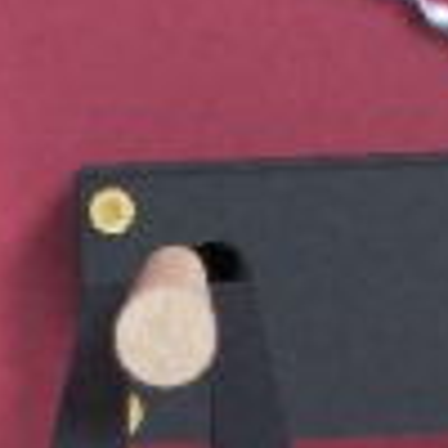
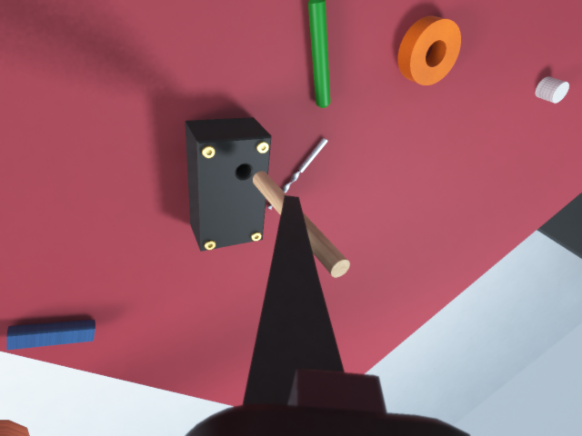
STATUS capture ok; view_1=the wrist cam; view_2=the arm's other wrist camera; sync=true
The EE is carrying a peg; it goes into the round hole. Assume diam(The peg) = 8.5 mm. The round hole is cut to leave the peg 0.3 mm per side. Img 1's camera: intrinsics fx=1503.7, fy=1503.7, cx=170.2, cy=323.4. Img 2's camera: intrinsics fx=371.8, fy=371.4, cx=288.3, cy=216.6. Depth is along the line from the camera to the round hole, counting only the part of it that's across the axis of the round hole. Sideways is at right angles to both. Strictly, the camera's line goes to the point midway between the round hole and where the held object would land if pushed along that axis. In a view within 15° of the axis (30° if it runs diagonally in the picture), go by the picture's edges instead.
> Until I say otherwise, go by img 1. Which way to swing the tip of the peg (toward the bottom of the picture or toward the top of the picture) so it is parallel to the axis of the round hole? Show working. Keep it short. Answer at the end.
Tip at [173, 277]
50 mm back along its center line: [169, 311]
If it were straight, that would be at [174, 339]
The difference has a component of 27.8 px toward the top of the picture
At about 9.76 px/mm, that's 27.8 / 9.76 = 2.8 mm
Its rear end leans asin(2.8 / 50) = 3° that way, so its tip points toward the bottom of the picture
Answer: up
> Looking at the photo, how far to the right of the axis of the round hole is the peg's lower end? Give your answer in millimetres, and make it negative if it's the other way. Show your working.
Tip at [173, 277], round hole at [213, 273]
Gap along the axis ≈ 19.2 mm
Pushed straight in, it lands at [173, 261]
Its miss has a component of 39.9 px to the left
Scale that way ≈ 6.81 px/mm
Offset = 39.9 / 6.81 = 5.9 mm
Answer: -5.9
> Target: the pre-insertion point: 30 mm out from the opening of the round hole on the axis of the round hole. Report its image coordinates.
[219, 302]
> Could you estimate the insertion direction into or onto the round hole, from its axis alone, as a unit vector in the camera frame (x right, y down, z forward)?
[0.00, -0.16, 0.99]
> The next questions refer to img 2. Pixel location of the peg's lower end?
[260, 178]
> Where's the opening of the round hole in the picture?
[244, 171]
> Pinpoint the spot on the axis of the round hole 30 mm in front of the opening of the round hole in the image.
[263, 199]
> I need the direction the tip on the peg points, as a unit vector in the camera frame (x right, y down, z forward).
[-0.46, -0.53, 0.71]
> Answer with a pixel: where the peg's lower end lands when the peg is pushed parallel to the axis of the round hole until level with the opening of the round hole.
[247, 162]
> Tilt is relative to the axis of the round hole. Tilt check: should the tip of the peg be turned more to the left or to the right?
right
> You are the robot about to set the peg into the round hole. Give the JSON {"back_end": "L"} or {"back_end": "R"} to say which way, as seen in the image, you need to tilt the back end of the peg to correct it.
{"back_end": "L"}
